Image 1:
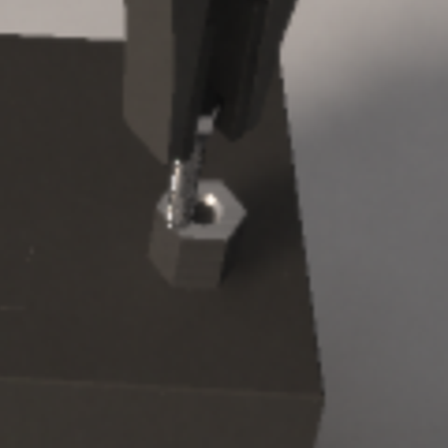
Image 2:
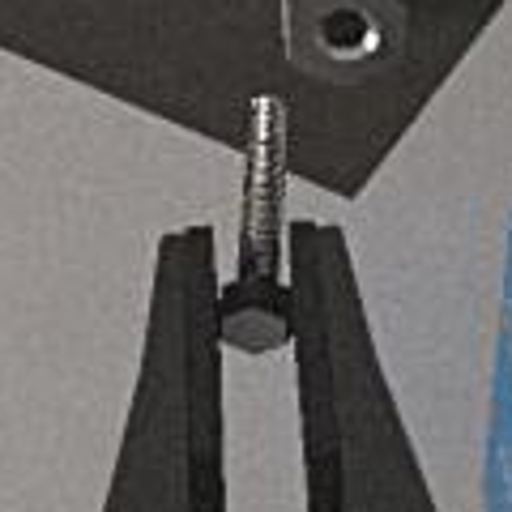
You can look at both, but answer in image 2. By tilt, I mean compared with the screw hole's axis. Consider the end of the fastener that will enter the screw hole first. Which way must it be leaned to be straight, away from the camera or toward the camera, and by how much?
Away from the camera, 5.1°

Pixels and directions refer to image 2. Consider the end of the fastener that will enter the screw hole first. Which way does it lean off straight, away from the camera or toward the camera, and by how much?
Toward the camera, 5.1°

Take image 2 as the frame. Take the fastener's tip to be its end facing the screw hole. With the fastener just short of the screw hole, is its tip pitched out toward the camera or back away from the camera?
Out toward the camera

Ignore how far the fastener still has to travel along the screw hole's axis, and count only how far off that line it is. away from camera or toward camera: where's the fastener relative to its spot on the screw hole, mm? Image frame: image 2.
away from camera, 3.7 mm

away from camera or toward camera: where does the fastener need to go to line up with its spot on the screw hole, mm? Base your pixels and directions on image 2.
toward camera, 3.7 mm

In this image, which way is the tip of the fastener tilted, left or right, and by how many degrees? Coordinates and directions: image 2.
Right, 6.0 degrees

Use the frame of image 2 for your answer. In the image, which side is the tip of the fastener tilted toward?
Right

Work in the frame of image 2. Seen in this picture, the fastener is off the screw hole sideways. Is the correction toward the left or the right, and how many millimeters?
Toward the right, 8.3 mm

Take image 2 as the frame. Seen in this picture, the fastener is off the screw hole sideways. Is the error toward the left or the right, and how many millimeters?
Toward the left, 8.3 mm
